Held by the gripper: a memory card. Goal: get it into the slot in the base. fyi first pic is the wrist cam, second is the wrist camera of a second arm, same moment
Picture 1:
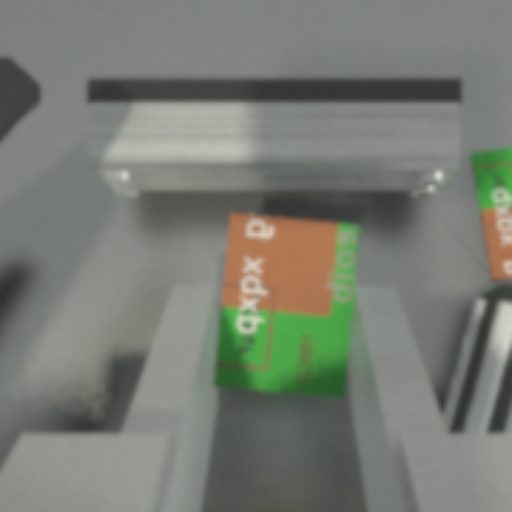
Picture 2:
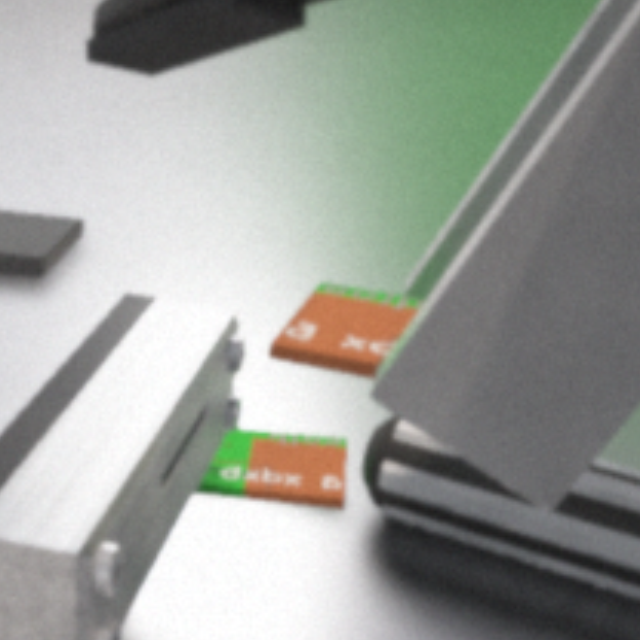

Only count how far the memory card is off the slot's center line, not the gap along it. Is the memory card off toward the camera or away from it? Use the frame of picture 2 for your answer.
toward

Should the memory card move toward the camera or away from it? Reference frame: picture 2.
away

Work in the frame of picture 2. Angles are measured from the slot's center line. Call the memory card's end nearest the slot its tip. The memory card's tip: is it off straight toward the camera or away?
Away, by 5°.

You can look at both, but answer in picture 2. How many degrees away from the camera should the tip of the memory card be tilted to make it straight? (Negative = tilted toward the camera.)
-5°

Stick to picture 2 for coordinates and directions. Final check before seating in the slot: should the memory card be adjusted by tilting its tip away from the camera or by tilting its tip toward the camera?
It should be adjusted by tilting its tip 5° toward the camera.

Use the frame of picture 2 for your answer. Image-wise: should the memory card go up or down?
Down

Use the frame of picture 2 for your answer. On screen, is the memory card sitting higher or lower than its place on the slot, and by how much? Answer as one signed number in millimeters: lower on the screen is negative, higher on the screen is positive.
+19 mm

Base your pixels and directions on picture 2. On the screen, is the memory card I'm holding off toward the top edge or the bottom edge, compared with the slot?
top

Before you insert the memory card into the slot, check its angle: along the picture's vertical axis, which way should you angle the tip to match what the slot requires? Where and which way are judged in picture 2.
Down
